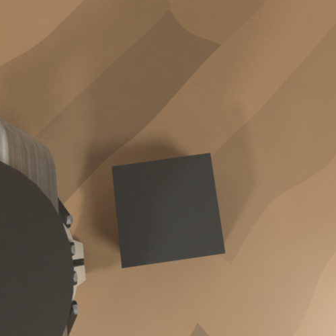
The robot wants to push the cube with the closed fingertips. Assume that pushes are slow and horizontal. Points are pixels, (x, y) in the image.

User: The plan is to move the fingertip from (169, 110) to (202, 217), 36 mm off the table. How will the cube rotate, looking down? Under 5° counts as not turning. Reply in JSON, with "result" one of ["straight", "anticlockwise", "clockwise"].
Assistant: {"result": "clockwise"}

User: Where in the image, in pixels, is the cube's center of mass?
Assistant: (171, 212)
